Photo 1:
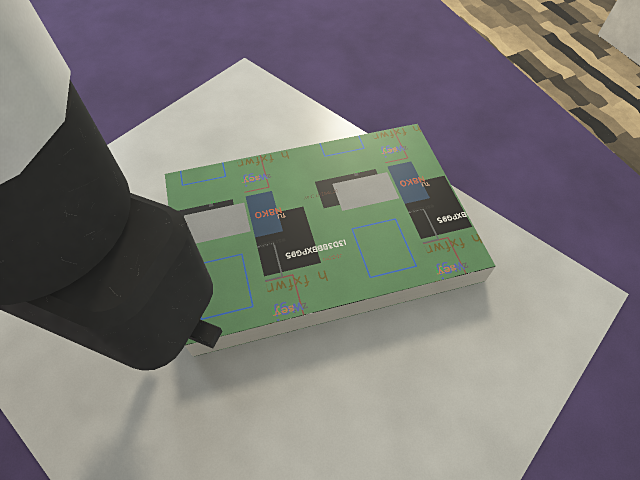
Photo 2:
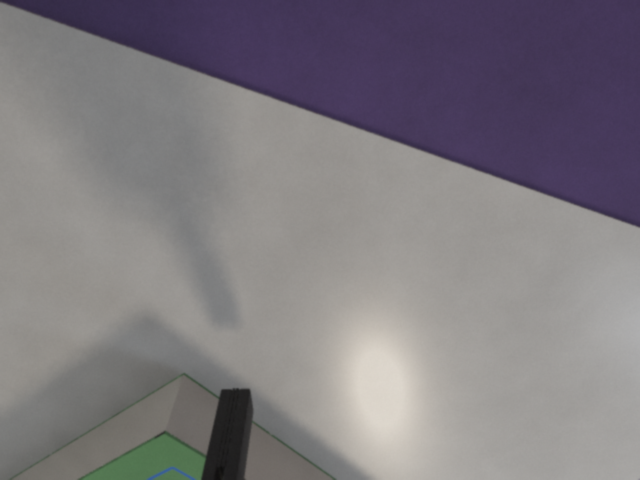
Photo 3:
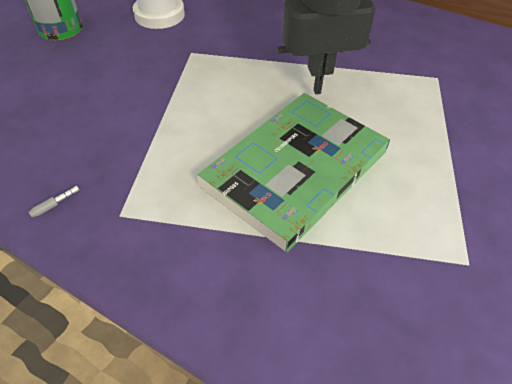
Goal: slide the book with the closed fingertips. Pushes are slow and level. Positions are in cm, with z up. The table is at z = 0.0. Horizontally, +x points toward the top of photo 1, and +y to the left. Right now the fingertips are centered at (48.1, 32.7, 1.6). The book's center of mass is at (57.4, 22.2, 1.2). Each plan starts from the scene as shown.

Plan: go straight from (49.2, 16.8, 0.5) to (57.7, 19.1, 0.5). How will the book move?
It slides, and turns counterclockwise by about 20° (seen from above).

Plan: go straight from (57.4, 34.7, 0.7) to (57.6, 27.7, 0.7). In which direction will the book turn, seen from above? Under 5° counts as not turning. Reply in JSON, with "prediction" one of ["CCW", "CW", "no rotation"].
{"prediction": "no rotation"}

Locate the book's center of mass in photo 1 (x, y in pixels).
(319, 225)
